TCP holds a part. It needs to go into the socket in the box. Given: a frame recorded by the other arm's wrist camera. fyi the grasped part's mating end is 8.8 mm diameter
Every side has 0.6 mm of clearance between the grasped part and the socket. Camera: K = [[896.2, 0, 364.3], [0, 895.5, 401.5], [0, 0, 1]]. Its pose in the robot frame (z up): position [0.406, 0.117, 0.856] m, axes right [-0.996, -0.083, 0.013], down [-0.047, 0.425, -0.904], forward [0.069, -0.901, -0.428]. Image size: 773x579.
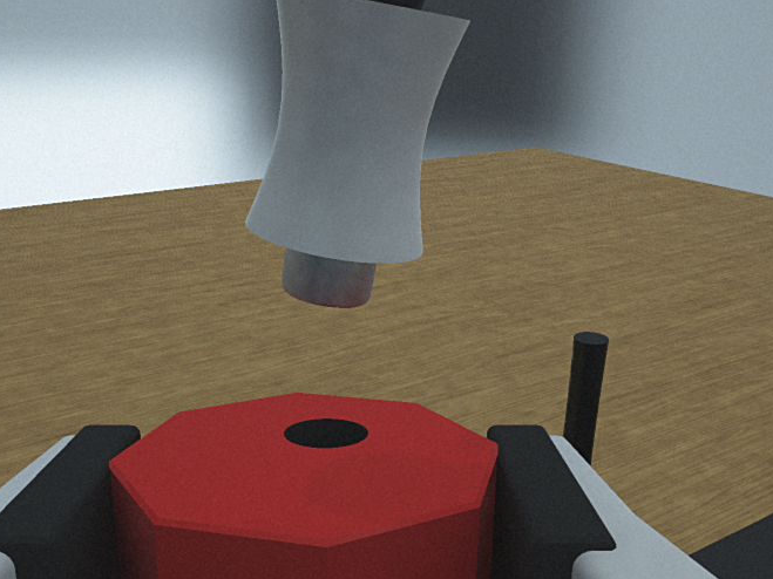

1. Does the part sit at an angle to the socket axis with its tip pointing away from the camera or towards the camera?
Away
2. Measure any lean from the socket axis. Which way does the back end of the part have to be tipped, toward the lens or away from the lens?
Away from the lens
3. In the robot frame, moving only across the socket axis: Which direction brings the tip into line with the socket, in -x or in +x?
+x
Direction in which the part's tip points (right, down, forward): [-0.17, 0.90, 0.40]
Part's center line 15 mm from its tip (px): [350, 137]
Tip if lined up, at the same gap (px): [324, 269]
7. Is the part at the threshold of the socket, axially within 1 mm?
No
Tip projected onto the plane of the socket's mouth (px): [327, 476]
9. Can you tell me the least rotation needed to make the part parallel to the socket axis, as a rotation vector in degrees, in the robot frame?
[4, 10, 1]
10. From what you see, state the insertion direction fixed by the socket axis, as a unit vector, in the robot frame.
[-0.02, 0.12, -0.99]
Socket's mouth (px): [326, 432]
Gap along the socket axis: 19.4 mm
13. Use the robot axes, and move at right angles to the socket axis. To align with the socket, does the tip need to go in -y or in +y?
-y
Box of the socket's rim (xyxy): [283, 418, 368, 448]
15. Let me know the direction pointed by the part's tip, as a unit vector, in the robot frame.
[0.16, 0.04, -0.99]
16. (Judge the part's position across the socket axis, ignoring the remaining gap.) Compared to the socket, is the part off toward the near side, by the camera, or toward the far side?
Toward the near side, 13.0 mm.
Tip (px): [325, 293]
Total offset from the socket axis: 13.0 mm
